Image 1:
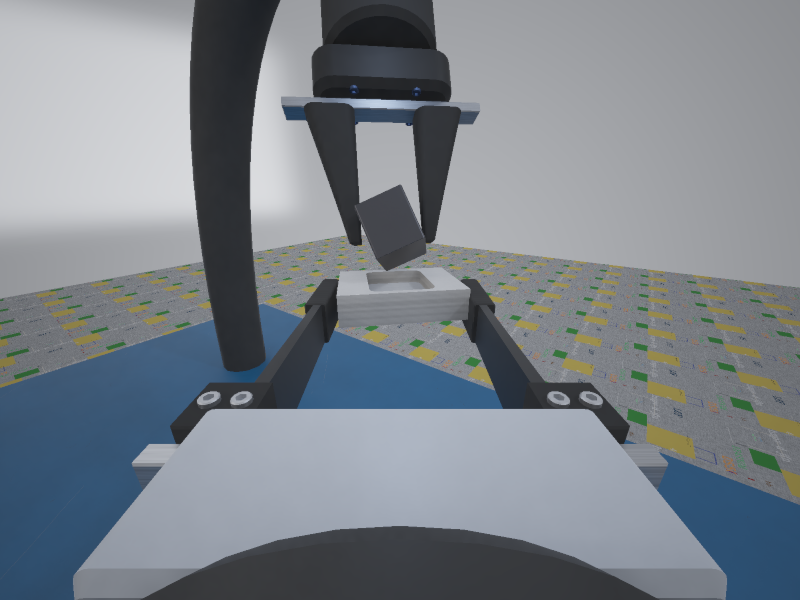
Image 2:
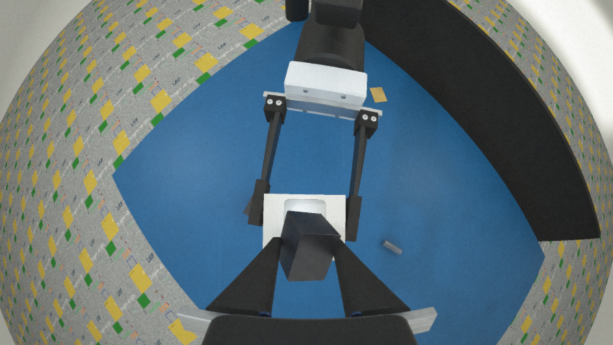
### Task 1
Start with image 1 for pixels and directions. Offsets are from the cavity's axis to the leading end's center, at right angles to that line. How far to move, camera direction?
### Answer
5.8 mm toward the camera.

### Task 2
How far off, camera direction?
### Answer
5.8 mm too far from the camera.

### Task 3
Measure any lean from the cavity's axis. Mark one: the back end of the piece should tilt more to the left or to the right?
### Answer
right

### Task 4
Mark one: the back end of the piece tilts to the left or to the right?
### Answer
left

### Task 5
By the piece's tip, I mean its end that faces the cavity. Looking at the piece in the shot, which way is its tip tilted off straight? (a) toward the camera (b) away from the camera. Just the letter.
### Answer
a

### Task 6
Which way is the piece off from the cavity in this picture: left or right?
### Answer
right
